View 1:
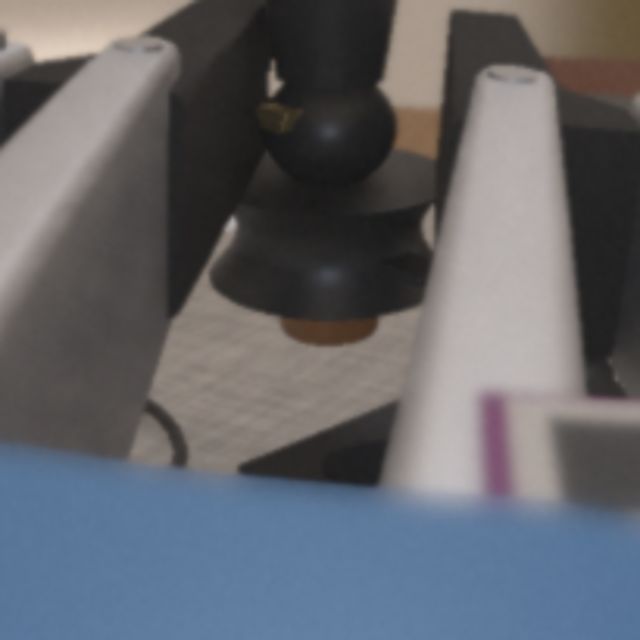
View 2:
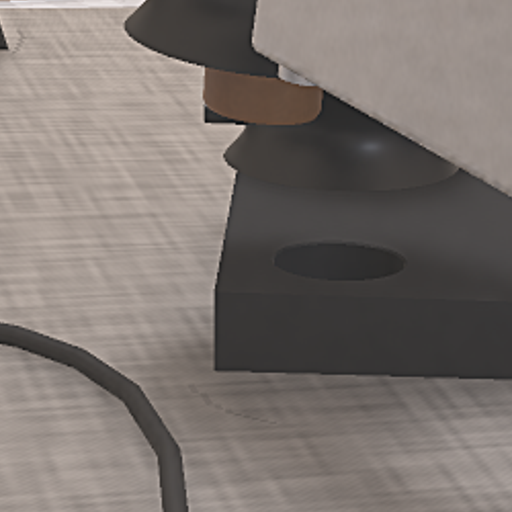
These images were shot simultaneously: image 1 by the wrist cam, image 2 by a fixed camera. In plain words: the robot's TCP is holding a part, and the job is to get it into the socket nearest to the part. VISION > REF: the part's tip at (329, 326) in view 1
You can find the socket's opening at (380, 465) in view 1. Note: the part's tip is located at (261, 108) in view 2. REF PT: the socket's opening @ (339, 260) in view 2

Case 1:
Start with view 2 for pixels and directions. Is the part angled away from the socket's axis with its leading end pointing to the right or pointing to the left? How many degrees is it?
left, 4°
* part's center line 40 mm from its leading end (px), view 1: (330, 24)
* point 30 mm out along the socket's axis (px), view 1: (376, 248)
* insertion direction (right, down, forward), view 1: [0.00, 0.98, 0.20]
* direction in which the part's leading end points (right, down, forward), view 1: [-0.03, 0.96, 0.28]
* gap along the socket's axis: 17.5 mm
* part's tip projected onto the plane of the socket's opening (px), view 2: (260, 257)
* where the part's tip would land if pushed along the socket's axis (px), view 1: (332, 445)
